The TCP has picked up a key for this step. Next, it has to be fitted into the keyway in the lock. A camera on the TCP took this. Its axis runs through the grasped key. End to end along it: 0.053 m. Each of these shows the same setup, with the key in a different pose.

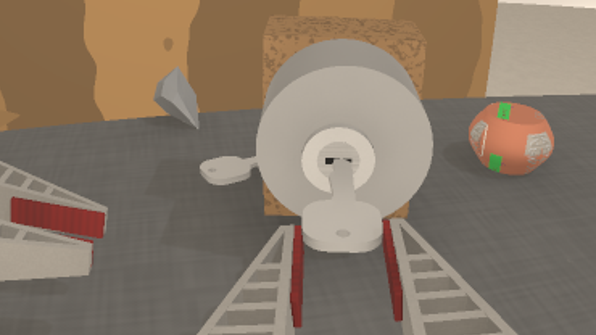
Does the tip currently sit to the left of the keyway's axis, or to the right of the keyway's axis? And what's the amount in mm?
0 mm
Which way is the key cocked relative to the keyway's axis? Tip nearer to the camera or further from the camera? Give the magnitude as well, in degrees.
0°
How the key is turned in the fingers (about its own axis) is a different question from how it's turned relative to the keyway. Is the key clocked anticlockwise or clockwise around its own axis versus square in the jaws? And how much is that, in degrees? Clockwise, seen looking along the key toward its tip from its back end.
6° clockwise
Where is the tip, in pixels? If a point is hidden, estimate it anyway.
[338, 161]
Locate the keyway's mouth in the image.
[338, 161]
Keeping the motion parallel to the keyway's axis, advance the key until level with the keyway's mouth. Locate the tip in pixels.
[338, 161]

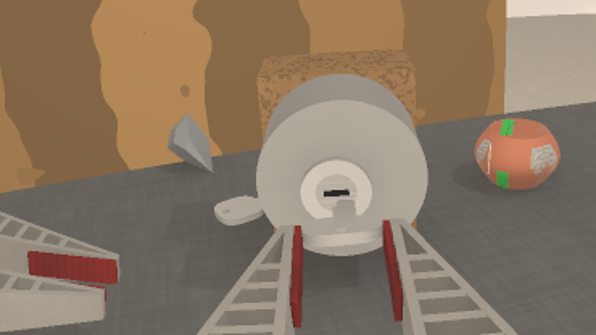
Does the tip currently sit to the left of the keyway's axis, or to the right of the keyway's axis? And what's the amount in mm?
2 mm right
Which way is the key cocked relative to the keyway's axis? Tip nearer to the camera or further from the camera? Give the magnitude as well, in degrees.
16° further
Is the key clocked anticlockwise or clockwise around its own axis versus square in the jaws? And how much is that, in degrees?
2° anticlockwise
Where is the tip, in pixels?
[342, 202]
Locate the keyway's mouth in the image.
[336, 193]
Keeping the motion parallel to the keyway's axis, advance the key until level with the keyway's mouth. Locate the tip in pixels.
[342, 198]

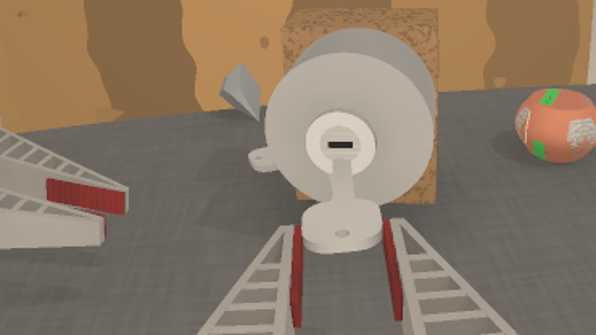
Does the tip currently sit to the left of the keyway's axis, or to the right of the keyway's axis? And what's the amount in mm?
1 mm right
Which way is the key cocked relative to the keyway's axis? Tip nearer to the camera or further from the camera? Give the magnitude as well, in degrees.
4° further
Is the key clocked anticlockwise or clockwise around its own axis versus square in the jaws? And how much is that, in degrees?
3° anticlockwise
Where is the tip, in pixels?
[337, 161]
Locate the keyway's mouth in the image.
[340, 144]
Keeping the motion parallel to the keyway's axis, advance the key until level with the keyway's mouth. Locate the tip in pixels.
[342, 148]

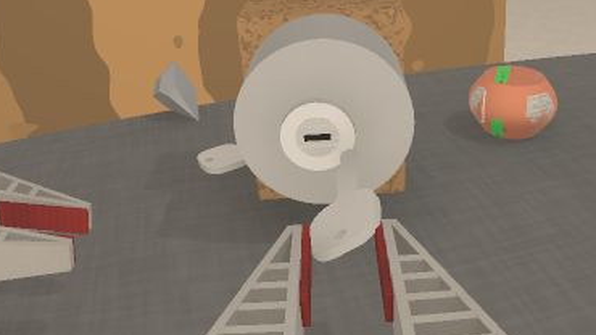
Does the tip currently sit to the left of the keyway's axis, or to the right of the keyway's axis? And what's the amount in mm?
10 mm right
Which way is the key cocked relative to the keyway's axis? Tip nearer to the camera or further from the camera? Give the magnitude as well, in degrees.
3° nearer
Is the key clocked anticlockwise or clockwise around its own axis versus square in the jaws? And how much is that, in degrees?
31° anticlockwise
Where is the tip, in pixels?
[346, 153]
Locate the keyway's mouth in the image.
[317, 137]
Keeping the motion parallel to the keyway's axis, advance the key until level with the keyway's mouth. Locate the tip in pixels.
[346, 152]

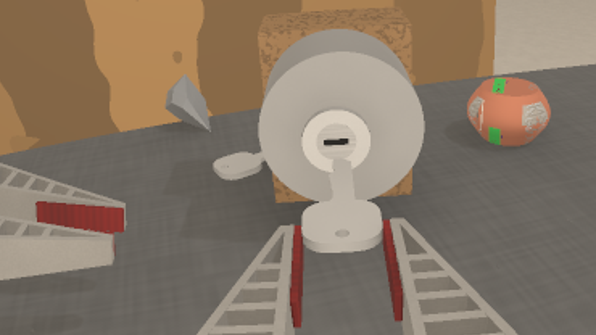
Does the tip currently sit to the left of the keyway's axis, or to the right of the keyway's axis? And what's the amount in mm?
0 mm
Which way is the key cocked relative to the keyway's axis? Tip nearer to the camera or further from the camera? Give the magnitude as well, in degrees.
0°
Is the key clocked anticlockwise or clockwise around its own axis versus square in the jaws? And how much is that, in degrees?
0°
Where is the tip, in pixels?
[337, 161]
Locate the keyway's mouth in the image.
[336, 142]
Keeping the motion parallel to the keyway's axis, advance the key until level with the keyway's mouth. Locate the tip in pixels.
[336, 141]

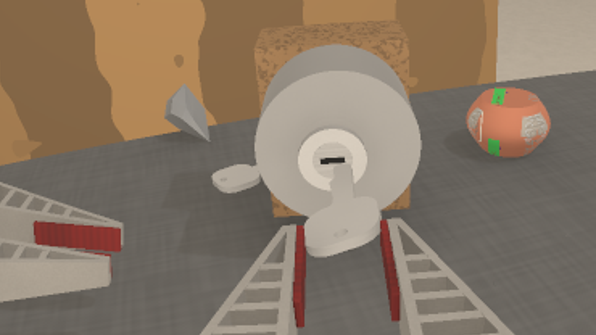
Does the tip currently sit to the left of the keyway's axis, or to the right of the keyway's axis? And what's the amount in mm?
2 mm right
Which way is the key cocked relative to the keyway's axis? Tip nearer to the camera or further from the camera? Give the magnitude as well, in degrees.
3° further
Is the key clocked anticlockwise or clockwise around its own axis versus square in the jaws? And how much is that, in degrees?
17° anticlockwise
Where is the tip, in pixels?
[339, 167]
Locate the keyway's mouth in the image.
[332, 160]
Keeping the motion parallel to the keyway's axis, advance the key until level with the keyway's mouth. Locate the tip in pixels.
[338, 151]

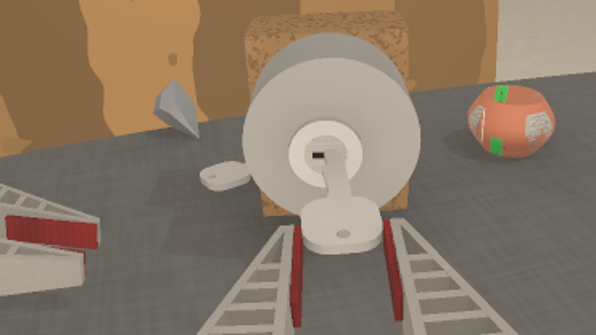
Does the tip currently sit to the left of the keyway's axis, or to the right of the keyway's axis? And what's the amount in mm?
1 mm right
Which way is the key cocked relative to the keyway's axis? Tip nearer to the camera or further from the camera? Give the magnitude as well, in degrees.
5° nearer
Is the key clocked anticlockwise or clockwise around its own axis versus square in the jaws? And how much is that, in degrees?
2° clockwise
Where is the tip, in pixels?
[329, 152]
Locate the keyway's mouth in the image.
[325, 154]
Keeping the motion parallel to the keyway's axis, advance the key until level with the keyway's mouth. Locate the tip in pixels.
[329, 151]
